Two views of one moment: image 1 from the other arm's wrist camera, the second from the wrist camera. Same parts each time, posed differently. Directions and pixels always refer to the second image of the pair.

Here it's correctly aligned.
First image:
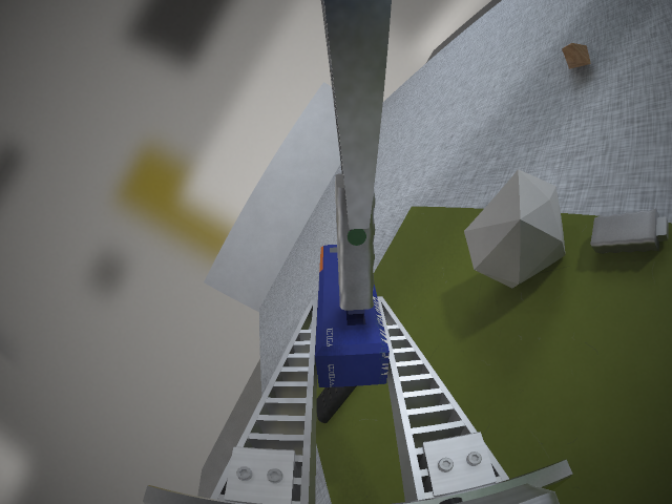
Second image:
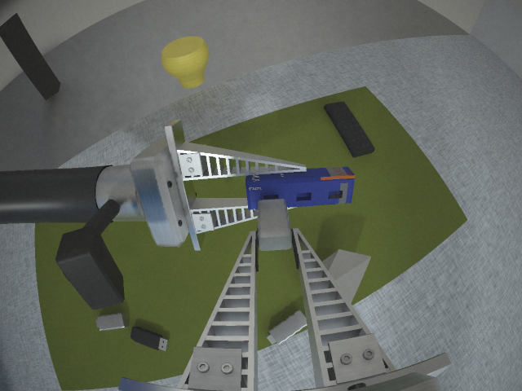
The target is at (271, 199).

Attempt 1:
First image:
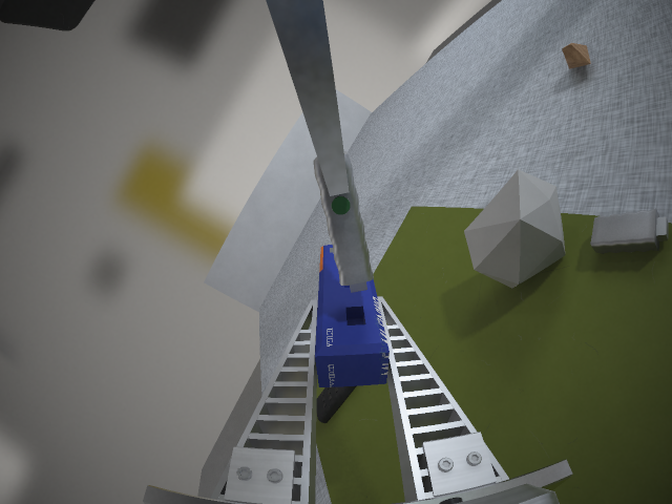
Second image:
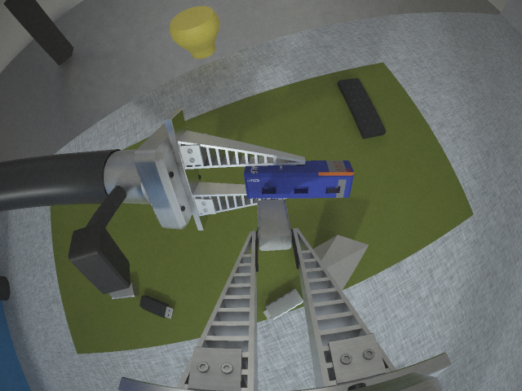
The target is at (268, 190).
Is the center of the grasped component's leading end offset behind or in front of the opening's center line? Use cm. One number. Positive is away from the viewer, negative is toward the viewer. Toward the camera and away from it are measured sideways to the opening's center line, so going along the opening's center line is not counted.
0.1
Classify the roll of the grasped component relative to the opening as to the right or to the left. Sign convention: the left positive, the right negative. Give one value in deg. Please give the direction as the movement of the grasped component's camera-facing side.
0
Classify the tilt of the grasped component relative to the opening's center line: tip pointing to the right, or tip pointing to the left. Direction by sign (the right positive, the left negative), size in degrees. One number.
-4

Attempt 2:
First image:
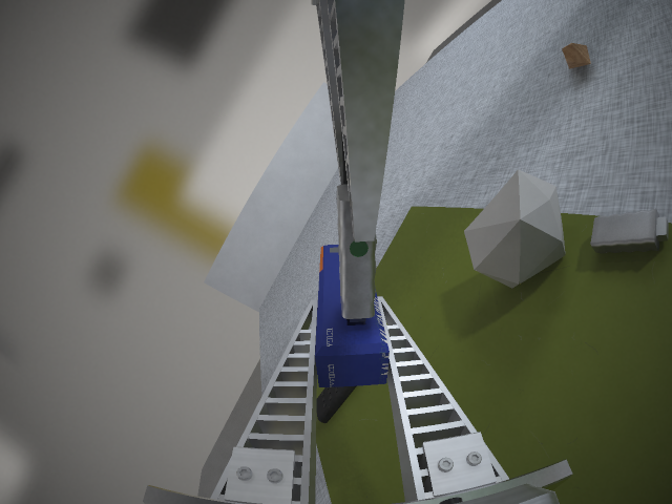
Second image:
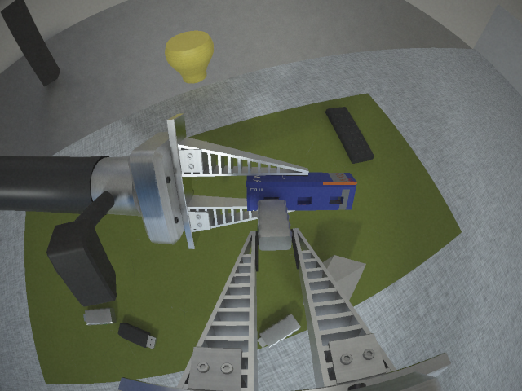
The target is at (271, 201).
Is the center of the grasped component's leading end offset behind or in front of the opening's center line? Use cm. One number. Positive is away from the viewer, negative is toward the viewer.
0.0
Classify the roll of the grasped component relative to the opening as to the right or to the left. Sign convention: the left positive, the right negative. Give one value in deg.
1
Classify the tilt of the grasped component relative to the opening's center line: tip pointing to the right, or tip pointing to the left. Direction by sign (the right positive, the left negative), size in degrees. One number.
0

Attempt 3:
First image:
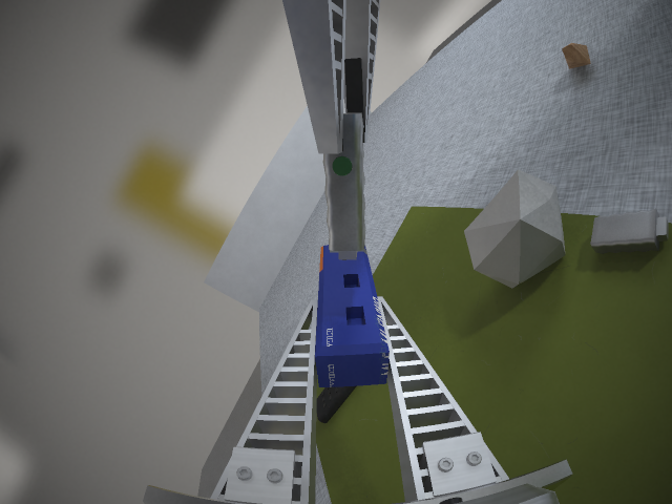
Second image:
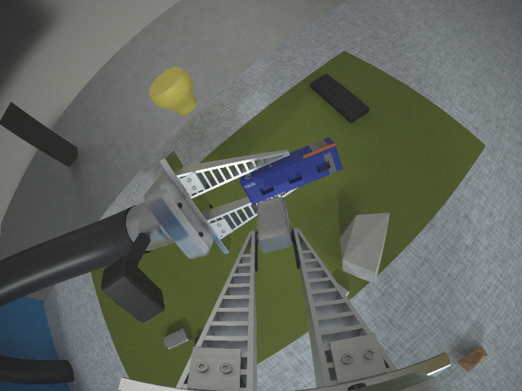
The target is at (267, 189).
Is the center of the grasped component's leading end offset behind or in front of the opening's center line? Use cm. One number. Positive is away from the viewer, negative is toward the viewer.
-0.3
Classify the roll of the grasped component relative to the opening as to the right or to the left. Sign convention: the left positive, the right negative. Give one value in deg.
-7
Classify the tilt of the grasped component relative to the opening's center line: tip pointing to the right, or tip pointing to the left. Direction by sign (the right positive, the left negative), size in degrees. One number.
0

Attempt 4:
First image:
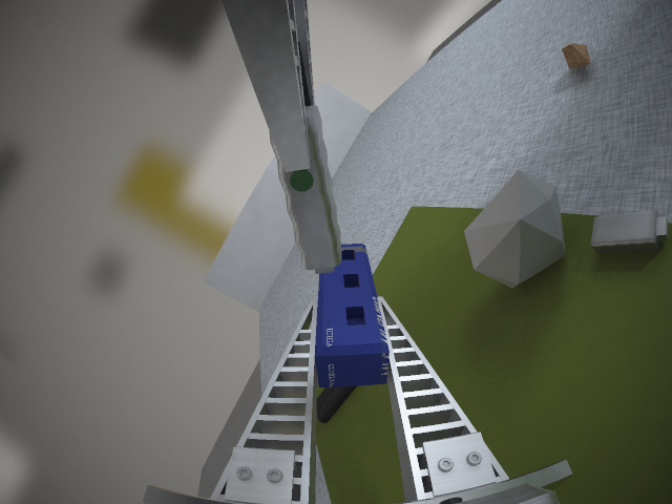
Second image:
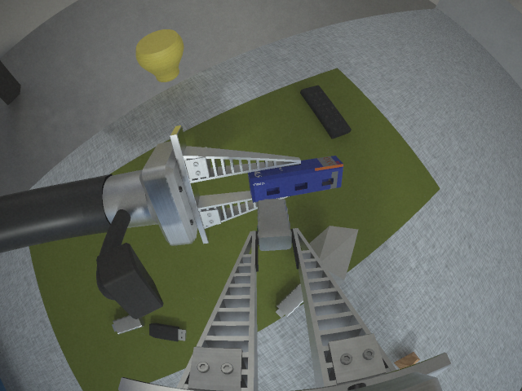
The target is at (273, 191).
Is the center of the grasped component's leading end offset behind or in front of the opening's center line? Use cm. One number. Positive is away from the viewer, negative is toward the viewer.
-1.0
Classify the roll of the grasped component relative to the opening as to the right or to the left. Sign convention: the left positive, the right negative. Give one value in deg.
-2
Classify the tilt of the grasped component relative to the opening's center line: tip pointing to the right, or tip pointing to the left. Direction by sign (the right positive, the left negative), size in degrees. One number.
7

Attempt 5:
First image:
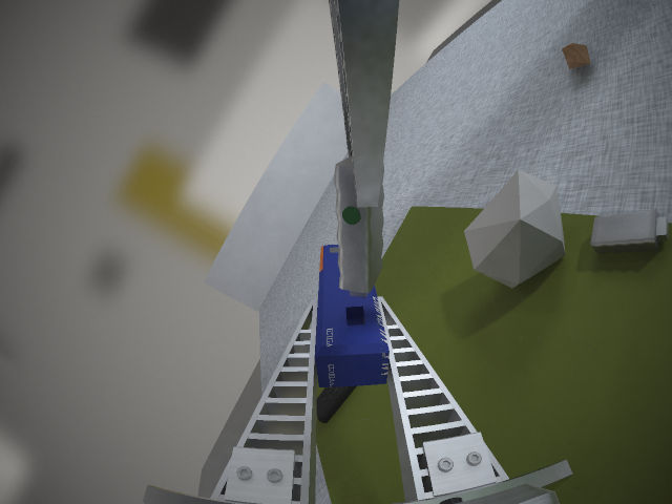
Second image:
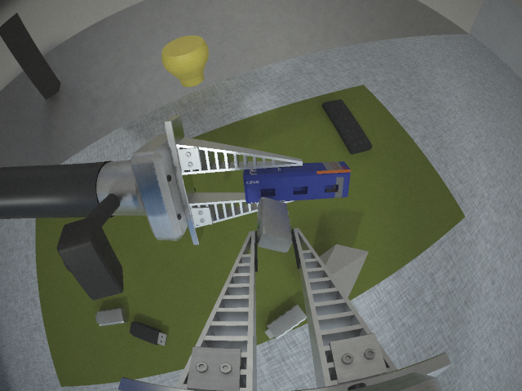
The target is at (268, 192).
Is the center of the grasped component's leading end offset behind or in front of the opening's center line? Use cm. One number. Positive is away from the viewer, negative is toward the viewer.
0.3
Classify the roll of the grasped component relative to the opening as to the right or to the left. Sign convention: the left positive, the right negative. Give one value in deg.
-22
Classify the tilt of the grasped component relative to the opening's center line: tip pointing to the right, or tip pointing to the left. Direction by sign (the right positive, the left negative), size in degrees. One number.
0
